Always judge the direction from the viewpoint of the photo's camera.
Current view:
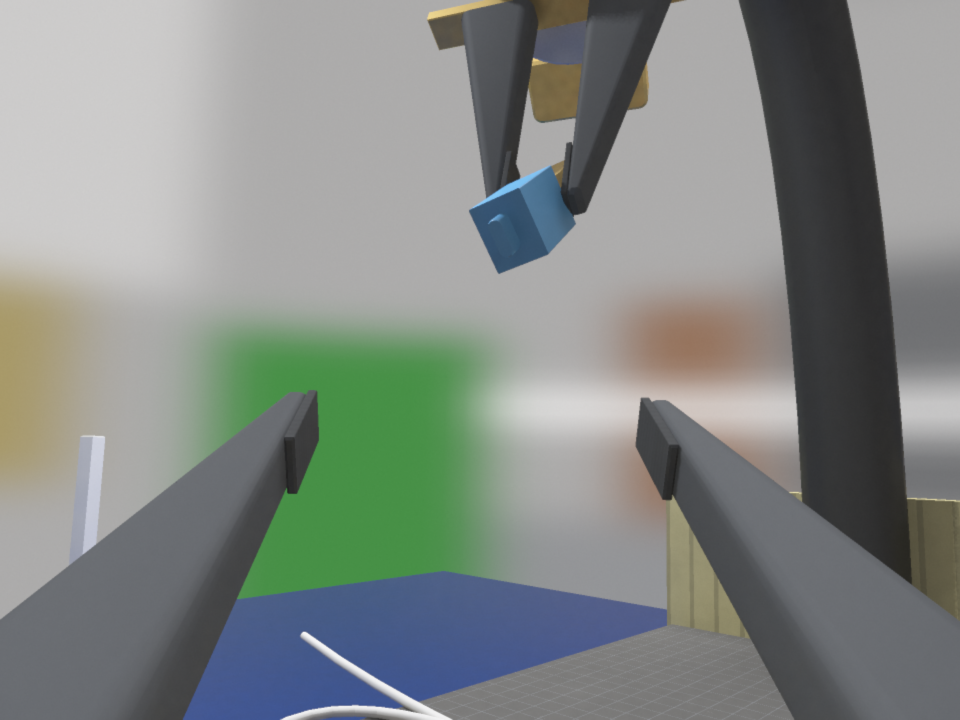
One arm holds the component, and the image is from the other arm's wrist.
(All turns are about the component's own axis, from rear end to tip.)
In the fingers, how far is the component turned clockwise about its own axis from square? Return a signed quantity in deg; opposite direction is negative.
-16
